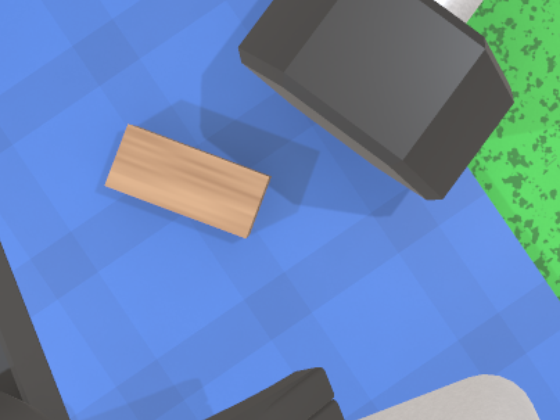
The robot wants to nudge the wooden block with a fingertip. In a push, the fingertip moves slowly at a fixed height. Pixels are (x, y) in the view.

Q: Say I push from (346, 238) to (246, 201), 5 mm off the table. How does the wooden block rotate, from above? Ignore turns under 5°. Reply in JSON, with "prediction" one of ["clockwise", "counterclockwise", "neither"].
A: {"prediction": "neither"}
